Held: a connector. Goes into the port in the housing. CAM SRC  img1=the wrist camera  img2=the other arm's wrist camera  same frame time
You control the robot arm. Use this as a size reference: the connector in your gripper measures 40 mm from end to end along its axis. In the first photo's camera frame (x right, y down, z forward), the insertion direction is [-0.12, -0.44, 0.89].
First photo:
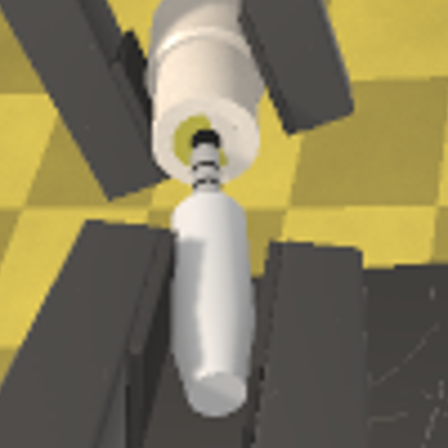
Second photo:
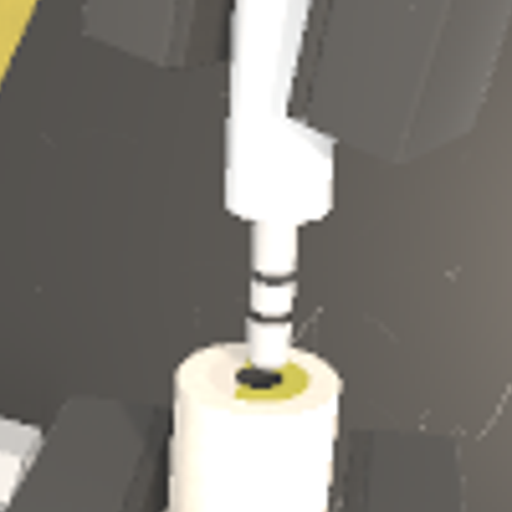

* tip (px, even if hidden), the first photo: [205, 153]
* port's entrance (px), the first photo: [206, 142]
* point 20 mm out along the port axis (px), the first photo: [205, 242]
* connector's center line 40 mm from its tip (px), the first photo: [217, 392]
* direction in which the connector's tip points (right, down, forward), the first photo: [-0.15, -0.44, 0.89]
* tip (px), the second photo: [267, 363]
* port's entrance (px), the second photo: [259, 377]
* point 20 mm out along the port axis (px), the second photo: [279, 149]
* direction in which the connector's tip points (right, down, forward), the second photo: [-0.08, 0.96, 0.27]
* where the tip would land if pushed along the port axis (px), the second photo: [267, 373]
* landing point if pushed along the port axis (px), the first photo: [205, 149]
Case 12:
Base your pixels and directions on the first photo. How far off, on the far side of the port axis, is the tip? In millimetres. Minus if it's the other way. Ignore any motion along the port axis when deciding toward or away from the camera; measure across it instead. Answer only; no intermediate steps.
1
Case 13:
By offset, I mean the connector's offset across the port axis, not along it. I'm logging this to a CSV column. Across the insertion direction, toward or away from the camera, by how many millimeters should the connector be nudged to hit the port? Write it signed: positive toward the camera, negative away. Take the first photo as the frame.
1
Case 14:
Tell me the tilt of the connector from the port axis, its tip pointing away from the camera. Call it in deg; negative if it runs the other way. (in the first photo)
0
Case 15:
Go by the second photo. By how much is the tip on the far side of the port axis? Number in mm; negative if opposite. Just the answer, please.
1
